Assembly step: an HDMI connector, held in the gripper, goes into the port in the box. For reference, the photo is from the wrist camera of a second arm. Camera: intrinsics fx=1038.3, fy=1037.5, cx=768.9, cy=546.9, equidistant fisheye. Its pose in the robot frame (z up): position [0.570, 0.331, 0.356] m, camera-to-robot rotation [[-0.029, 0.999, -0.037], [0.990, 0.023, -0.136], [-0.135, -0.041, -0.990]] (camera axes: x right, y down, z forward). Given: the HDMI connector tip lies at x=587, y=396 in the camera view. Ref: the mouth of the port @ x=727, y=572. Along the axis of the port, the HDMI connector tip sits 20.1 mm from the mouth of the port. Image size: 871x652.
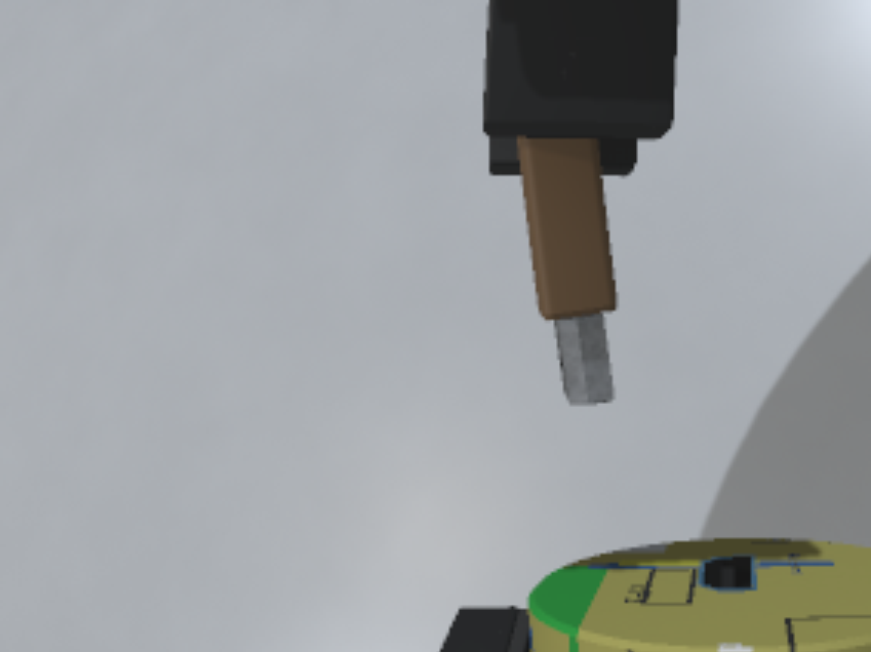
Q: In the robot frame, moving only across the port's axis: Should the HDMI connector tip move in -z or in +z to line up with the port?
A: -z
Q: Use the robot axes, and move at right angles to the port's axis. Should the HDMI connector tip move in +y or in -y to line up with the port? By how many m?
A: +y, 0.0139 m
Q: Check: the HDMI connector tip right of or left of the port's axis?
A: Left
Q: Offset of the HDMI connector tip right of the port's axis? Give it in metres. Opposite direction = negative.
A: -0.0147
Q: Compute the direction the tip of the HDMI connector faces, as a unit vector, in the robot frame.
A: [0.94, 0.09, -0.33]
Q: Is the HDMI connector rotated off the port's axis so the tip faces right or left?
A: Right
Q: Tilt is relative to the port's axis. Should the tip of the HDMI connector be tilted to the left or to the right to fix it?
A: The tip should be tilted to the left.
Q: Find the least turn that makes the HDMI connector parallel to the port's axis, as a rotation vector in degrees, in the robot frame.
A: [-1, -5, -5]
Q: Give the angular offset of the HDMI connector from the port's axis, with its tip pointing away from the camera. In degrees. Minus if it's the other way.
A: 3
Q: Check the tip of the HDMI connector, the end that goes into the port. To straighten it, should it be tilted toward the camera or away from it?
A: Toward the camera
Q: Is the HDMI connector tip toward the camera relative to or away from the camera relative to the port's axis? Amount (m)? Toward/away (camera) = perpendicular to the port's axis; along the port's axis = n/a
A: Toward, 0.0016 m
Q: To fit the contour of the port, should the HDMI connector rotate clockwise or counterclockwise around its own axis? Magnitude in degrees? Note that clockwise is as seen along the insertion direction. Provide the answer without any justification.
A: Clockwise, 12°
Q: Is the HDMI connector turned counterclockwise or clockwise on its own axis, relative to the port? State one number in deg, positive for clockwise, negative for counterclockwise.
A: -12
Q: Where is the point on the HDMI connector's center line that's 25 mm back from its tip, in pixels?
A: x=557, y=163
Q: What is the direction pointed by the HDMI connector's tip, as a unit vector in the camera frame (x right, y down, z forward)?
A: [0.11, 0.95, 0.28]
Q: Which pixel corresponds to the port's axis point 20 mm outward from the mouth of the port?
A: x=724, y=393
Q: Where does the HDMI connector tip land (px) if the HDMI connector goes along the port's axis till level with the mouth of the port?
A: x=594, y=580
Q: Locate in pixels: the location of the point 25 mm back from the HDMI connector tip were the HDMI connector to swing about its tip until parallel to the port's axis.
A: x=583, y=163
